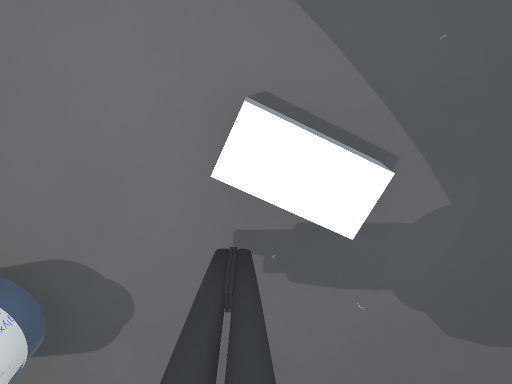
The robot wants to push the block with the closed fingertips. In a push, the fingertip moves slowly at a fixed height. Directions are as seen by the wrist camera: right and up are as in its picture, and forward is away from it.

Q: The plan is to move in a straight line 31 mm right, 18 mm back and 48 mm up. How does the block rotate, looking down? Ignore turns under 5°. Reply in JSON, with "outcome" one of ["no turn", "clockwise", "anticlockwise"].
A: {"outcome": "clockwise"}

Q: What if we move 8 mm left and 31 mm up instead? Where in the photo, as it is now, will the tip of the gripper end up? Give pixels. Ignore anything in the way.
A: (214, 183)
